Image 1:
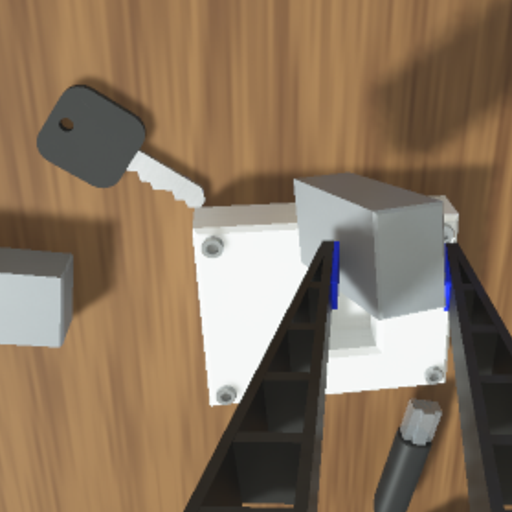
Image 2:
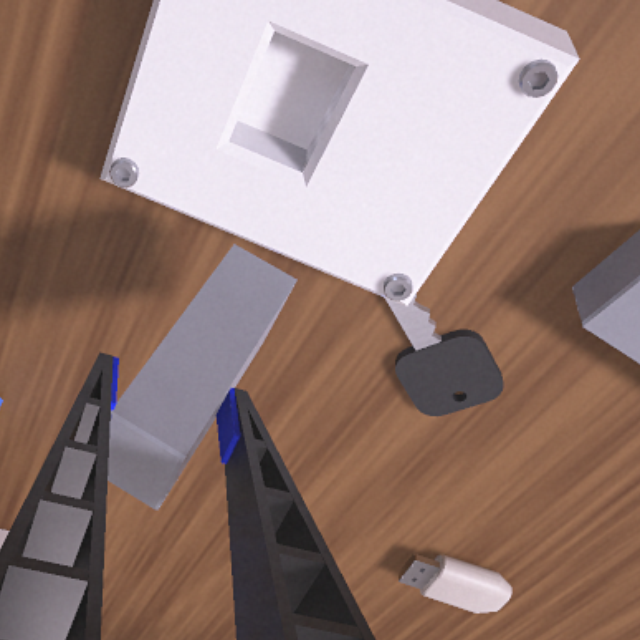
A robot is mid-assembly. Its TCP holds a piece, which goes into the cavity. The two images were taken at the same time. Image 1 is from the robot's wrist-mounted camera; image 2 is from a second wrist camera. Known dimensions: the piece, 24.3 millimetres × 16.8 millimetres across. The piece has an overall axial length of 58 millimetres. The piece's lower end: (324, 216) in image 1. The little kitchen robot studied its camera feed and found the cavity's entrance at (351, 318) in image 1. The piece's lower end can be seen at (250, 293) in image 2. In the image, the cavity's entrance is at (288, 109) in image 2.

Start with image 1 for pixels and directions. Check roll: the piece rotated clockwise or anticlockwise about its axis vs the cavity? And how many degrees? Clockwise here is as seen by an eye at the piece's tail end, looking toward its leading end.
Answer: Anticlockwise, 1 degree
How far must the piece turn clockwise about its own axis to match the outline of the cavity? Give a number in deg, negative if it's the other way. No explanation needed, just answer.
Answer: 1
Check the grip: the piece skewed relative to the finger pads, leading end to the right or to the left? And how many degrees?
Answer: Left, 23 degrees
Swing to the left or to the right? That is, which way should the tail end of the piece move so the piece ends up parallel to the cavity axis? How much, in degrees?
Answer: Left, 15 degrees
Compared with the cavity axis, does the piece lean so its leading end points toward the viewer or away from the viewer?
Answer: Away
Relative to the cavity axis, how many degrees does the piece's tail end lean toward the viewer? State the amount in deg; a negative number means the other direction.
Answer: 8
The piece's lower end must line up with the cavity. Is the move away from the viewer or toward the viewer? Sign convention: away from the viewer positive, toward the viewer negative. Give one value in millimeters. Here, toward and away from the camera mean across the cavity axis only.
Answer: 42
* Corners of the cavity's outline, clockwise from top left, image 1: (322, 285), (379, 281), (377, 349), (323, 354)
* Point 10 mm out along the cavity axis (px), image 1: (356, 334)
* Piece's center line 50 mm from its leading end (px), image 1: (397, 253)
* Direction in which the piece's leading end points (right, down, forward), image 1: [-0.40, -0.23, 0.89]
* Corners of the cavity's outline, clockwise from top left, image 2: (273, 34), (355, 69), (301, 176), (227, 145)
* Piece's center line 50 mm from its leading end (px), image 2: (152, 438)
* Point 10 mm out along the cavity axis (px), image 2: (283, 128)
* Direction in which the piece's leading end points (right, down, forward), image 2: [0.47, -0.67, 0.57]
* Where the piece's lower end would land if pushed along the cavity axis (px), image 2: (256, 271)
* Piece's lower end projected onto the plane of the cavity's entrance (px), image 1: (320, 204)
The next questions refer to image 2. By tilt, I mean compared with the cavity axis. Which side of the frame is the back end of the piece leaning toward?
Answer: Left
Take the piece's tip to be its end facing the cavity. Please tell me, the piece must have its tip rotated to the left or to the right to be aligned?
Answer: To the left.
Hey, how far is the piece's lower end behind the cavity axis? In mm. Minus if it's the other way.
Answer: 42
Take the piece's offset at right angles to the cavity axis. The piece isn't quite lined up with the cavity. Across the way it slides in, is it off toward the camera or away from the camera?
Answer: away
